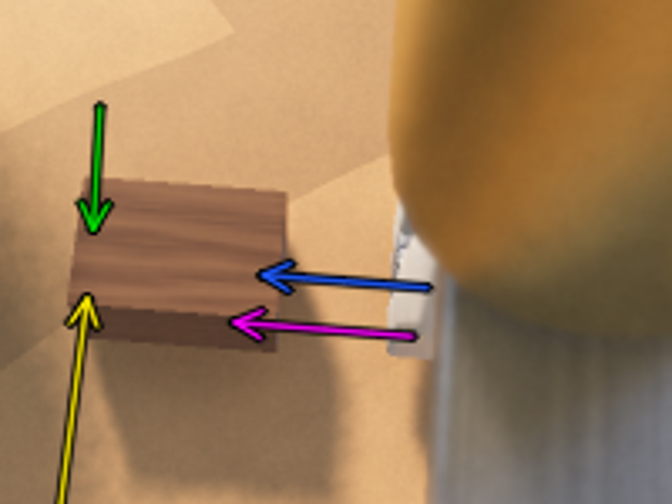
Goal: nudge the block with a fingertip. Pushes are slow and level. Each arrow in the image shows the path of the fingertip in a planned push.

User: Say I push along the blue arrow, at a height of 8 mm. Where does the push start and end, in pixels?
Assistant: From (428, 287) to (263, 275)

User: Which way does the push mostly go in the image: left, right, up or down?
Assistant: left

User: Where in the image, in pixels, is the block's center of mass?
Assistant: (183, 267)

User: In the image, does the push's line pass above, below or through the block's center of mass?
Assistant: Through it

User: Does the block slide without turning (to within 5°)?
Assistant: Yes.
